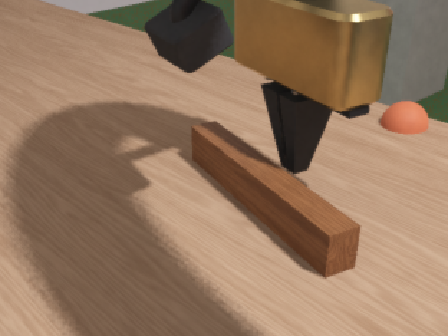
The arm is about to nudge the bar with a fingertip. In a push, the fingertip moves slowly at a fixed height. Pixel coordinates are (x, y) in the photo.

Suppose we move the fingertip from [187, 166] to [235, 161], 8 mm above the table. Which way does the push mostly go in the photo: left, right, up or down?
right

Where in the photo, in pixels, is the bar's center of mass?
[261, 186]

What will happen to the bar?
It slides, and turns clockwise by about 15° (seen from above).
